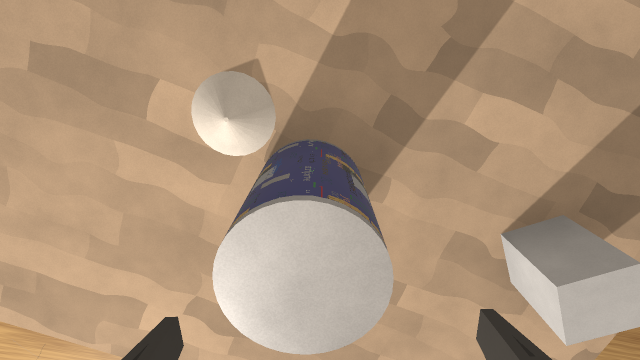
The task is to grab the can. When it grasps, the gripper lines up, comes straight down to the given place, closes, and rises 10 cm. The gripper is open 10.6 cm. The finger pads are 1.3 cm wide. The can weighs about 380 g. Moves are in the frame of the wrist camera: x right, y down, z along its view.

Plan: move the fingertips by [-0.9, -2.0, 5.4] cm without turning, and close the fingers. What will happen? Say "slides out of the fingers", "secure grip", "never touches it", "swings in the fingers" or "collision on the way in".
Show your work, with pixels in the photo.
Open fingertips: [205, 247] and [410, 241]
Their height above the table: 7.3 cm
Way in: clear.
The fingers overlap it by 3.7 cm from their tips.
Width at the pads: 7.3 cm
Once gripped, the pads press on it head-on.
Weight: about 380 g
Center of mass: [307, 224], 0.3 cm horizontally from the middle of where it's gripped
The pads can hold that.
Answer: secure grip

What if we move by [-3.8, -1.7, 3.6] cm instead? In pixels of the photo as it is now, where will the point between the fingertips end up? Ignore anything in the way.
[244, 257]

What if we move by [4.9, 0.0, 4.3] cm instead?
[427, 289]

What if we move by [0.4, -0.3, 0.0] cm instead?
[339, 319]
